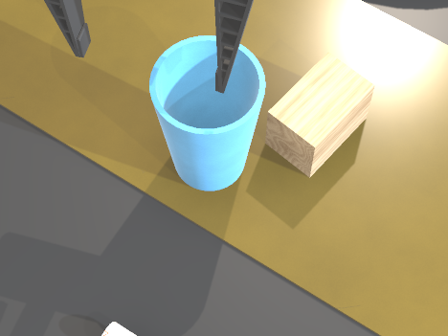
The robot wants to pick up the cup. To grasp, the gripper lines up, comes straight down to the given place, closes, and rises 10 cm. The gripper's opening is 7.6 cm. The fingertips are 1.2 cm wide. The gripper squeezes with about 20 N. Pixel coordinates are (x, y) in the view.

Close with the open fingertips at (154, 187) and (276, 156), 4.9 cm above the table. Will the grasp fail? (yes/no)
yes
